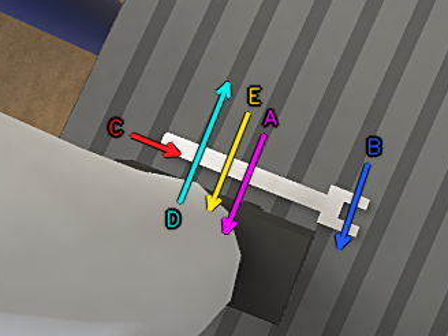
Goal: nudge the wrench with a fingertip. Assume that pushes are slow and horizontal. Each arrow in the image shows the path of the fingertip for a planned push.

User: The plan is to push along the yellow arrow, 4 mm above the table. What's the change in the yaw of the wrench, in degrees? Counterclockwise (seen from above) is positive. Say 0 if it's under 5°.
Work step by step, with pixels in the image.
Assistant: The push goes from [248, 113] to [210, 208].
In the image, it goes mostly down.
The center of mass is at [272, 182].
The push's line passes left of the center of mass.
Pushing down, left of the center of mass, turns it counterclockwise.
Answer: 36
